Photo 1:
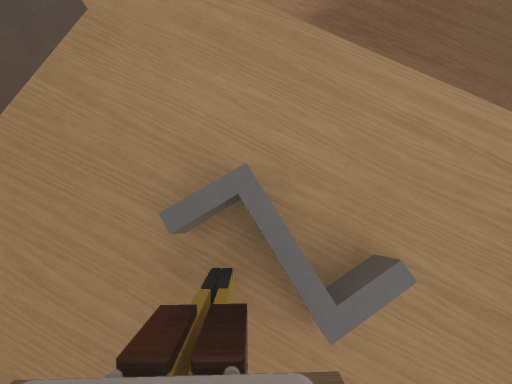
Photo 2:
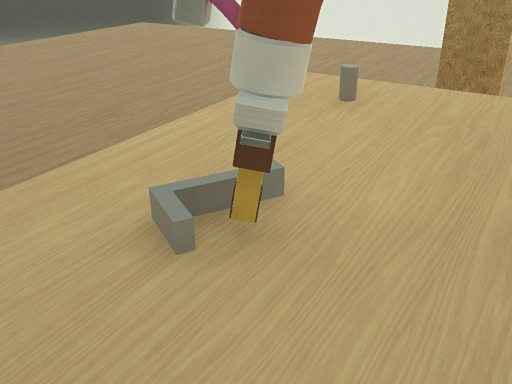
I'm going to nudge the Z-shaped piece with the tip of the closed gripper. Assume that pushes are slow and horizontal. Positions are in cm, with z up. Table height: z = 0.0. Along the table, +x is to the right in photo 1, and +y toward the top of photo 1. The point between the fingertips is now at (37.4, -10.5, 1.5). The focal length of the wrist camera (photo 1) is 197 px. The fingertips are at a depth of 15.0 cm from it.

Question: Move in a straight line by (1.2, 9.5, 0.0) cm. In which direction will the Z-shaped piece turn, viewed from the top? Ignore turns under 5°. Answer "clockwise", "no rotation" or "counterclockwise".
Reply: clockwise
